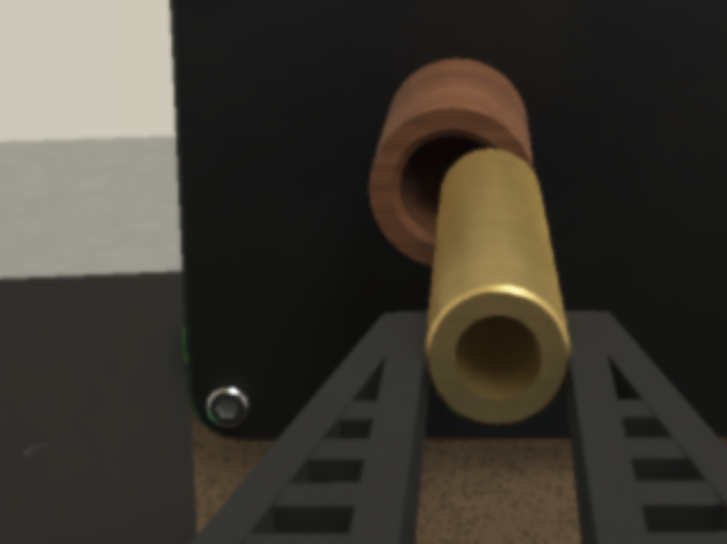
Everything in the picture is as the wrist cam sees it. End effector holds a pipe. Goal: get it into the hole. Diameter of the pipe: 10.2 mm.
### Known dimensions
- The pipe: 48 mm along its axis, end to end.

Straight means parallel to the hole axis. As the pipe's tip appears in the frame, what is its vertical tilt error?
Tip tilted down
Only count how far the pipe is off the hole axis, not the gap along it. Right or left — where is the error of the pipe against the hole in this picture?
Right
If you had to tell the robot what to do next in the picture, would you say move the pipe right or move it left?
I'd say move it left.
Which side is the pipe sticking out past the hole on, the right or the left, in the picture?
right
